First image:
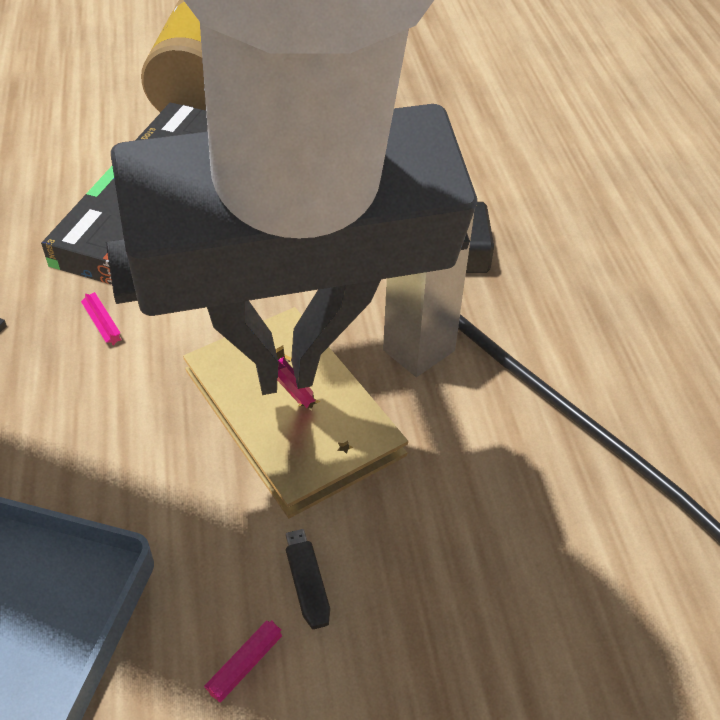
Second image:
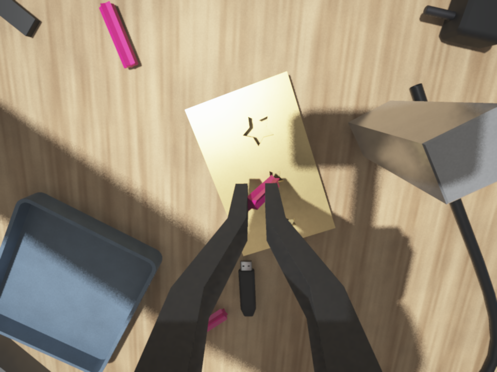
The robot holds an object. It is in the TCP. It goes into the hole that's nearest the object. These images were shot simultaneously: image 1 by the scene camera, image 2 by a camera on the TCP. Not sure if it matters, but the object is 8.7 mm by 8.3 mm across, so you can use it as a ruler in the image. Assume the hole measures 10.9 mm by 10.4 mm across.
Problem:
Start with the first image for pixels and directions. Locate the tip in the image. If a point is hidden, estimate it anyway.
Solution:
(307, 399)

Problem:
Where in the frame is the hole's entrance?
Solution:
(308, 401)

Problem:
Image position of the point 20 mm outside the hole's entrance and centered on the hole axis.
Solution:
(307, 372)

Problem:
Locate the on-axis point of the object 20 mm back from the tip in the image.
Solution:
(290, 380)

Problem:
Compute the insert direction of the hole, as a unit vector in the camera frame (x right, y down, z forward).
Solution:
[-0.02, 0.67, 0.74]

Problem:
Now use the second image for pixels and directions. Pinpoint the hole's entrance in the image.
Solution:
(274, 178)

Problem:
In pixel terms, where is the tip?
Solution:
(274, 181)

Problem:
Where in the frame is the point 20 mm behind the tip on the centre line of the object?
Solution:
(261, 194)

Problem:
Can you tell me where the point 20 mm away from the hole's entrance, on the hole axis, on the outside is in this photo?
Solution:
(276, 187)

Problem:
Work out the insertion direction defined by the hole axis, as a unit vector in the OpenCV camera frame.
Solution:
[0.04, -0.27, 0.96]

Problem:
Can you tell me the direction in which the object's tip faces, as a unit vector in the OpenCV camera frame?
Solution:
[0.42, -0.35, 0.83]

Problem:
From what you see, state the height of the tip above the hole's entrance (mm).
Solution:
3 mm

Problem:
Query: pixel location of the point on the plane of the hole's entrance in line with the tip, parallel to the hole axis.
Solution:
(273, 180)

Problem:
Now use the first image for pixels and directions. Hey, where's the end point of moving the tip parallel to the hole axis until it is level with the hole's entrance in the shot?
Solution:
(307, 403)

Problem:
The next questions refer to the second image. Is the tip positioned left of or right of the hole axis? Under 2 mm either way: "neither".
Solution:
neither

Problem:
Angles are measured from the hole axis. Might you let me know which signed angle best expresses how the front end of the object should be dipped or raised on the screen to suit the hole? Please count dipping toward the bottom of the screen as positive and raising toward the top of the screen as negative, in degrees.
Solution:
+7°

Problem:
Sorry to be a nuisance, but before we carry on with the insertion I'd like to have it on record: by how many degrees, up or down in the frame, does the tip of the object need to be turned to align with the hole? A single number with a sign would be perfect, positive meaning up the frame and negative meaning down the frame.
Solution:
-7°

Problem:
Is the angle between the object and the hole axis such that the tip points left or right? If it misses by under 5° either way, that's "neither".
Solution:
right

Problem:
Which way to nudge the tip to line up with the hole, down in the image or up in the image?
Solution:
up

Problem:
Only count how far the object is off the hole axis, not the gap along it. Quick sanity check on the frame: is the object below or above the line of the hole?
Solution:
Below

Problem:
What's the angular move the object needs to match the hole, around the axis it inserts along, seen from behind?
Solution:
18 degrees counterclockwise

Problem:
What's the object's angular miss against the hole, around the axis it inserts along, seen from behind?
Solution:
18 degrees clockwise

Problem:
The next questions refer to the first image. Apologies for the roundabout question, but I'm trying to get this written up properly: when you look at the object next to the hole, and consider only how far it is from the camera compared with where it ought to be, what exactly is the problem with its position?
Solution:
It's too close to the camera

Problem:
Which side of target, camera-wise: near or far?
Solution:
Near.

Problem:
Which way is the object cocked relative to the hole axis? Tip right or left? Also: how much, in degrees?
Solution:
right, 21°

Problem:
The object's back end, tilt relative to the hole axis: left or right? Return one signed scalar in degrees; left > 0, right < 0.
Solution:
21
